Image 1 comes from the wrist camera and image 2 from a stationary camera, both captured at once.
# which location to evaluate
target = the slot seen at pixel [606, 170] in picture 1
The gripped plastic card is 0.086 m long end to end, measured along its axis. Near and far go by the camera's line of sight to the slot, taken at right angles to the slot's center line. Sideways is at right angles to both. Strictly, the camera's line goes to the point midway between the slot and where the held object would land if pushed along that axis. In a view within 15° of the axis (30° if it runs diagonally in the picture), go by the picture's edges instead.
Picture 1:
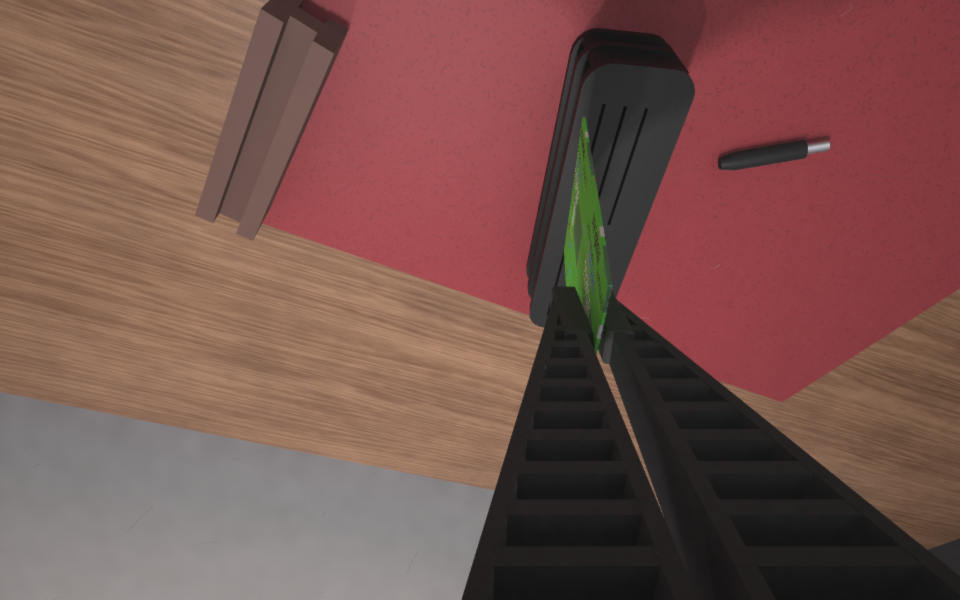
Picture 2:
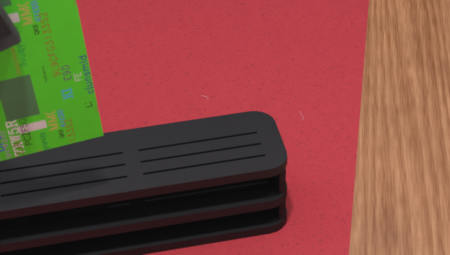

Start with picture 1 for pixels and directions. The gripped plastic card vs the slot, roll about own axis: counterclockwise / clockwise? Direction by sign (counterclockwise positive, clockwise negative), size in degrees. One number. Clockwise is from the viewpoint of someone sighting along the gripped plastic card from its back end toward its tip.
5
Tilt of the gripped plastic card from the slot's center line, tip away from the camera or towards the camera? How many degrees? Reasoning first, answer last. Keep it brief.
Tip at x=573, y=190
50 mm back along its center line: x=581, y=277
If it were straight, that would be at x=593, y=284
The difference has a component of 9.3 px towards the camera
At about 2.51 px/mm, that's 9.3 / 2.51 = 3.7 mm
Its back end leans asin(3.7 / 50) = 4° that way, so its tip points away from the camera
Answer: 4° away
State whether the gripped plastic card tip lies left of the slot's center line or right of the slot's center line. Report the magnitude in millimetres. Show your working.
Tip at x=573, y=190, slot at x=606, y=170
Gap along the axis ≈ 29.7 mm
Pushed straight in, it lands at x=565, y=149
Its miss has a component of 35.0 px left
Scale that way ≈ 2.54 px/mm
Offset = 35.0 / 2.54 = 13.8 mm
Answer: 13.8 mm left
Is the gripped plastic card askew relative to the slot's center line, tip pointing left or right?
right
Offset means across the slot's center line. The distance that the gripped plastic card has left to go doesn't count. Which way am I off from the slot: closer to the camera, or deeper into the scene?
Closer to the camera.
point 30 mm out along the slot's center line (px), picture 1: x=619, y=212
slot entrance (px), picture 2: x=63, y=173
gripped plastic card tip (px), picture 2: x=38, y=151
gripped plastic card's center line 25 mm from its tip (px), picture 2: x=25, y=105
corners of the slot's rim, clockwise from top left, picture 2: x=2, y=182, x=122, y=163, x=122, y=165, x=2, y=184
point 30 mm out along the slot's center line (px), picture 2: x=53, y=119
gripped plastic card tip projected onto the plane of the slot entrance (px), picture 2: x=48, y=205
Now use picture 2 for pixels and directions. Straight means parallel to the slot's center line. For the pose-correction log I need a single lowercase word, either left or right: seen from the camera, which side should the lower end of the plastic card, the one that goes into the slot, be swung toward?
left
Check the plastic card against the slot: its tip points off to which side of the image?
Right
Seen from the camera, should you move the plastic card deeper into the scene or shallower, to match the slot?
Deeper
